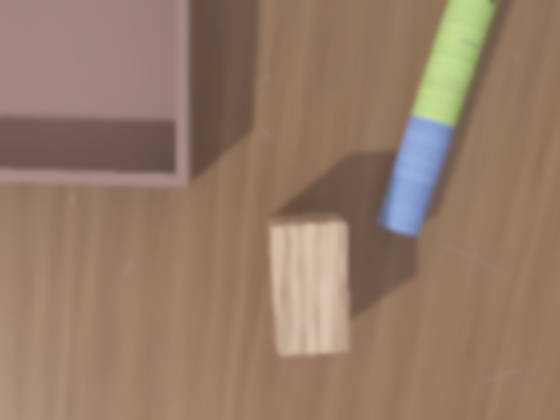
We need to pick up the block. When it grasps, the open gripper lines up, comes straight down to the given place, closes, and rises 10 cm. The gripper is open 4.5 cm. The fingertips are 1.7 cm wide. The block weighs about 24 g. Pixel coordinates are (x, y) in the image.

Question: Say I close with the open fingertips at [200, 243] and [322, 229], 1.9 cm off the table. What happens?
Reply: A finger hits the block on the way in.
